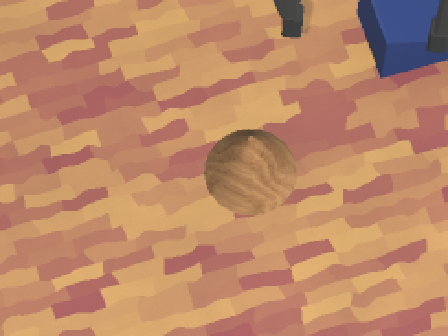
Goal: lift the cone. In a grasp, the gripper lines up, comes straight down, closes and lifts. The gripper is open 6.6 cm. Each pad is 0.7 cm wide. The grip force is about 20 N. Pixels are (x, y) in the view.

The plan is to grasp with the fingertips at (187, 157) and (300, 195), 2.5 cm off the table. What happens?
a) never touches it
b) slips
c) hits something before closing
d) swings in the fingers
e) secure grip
b
